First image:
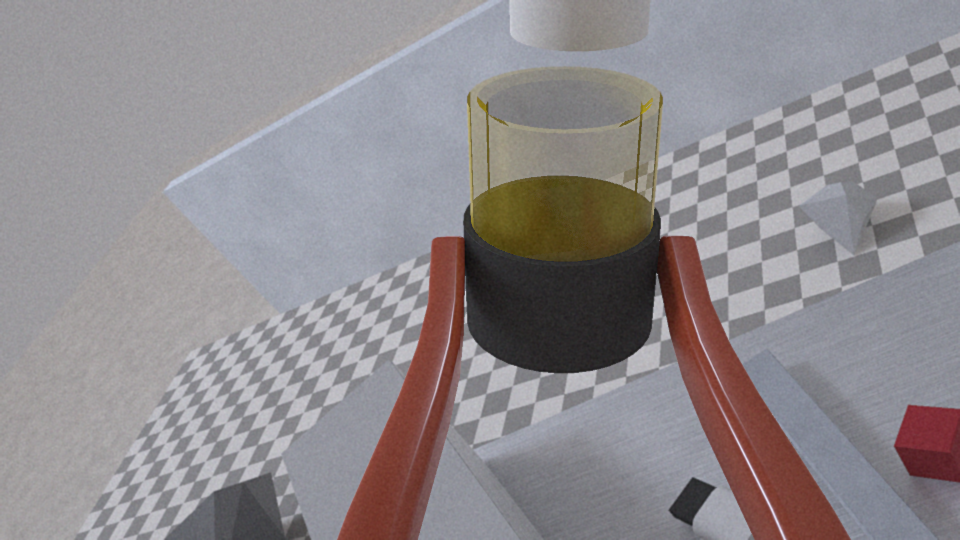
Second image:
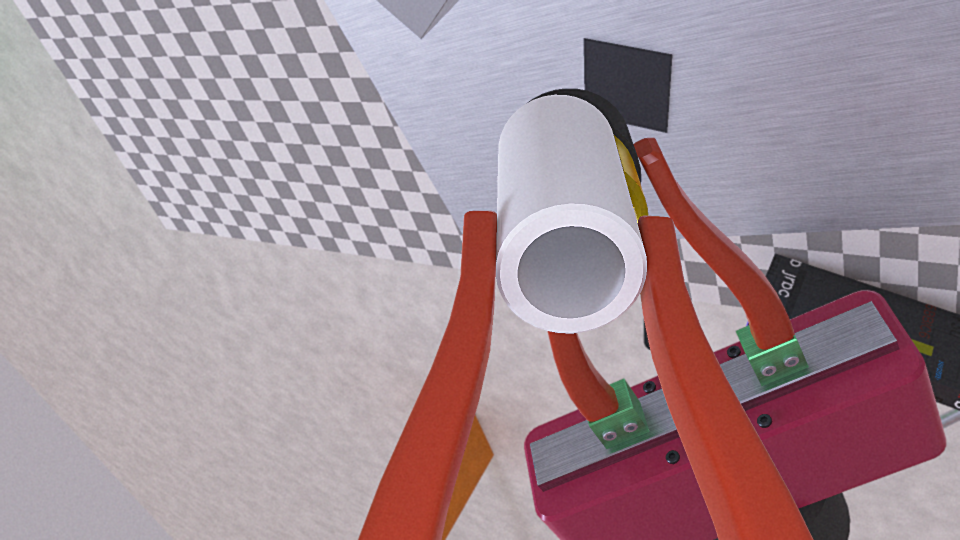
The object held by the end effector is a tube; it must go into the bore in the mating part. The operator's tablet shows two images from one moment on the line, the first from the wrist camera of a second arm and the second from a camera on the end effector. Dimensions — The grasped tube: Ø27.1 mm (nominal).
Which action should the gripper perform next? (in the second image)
Move the tube 3 mm to the right and 22 mm further from the camera. Then guide it straight in.
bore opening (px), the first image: x=564, y=96
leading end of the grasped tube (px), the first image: x=578, y=30
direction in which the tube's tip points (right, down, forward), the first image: [0.04, 0.85, 0.52]
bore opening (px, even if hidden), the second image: x=578, y=222
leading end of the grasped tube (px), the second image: x=556, y=150
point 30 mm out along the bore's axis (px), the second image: x=588, y=284
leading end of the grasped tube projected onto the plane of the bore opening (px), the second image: x=555, y=141
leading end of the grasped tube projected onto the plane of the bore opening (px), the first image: x=577, y=58
